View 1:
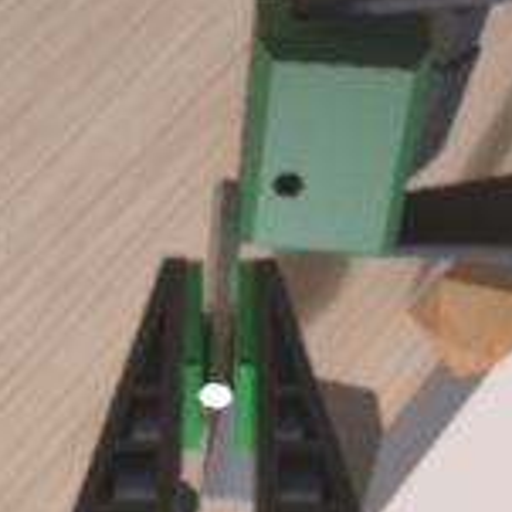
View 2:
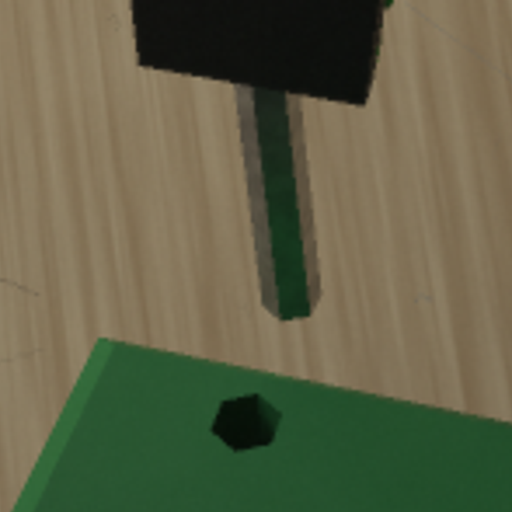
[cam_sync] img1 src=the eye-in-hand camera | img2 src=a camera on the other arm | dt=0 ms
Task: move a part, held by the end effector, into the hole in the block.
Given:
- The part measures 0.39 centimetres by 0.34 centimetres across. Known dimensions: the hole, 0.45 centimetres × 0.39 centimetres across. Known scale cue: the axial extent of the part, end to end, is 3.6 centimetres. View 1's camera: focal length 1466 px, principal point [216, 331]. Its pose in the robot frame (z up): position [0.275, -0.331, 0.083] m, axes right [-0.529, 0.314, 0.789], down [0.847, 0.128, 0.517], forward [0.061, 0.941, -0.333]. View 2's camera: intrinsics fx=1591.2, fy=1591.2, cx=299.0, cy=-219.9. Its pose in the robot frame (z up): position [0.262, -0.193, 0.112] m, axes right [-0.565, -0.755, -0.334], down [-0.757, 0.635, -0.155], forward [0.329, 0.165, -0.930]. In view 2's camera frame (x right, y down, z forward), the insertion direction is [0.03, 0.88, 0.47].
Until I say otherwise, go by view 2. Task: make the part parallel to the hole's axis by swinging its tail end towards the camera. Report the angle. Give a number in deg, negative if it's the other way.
3

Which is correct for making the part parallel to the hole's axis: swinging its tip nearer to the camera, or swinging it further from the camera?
Further

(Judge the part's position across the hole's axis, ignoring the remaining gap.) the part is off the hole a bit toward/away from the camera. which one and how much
away, 7 mm

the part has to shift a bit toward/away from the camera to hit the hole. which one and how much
toward, 7 mm

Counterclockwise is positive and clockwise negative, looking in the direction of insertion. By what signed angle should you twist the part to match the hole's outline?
+6°

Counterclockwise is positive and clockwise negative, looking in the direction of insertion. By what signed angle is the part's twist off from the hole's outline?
-6°

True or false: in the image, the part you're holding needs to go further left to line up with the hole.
True
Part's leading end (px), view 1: [228, 187]
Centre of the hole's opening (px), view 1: [287, 185]
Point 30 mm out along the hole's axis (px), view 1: [294, 339]
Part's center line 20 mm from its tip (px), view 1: [221, 295]
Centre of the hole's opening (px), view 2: [246, 422]
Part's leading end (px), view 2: [292, 303]
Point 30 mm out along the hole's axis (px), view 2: [222, 24]
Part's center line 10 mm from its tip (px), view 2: [277, 180]
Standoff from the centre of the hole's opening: 0.2 cm
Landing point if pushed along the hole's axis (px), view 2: [293, 327]
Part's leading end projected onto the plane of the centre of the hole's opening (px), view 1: [228, 176]

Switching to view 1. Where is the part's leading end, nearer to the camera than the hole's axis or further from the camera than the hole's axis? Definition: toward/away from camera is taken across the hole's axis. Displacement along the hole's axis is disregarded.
Nearer

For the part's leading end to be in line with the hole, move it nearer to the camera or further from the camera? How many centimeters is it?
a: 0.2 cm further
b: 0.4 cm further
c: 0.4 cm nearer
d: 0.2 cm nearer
a
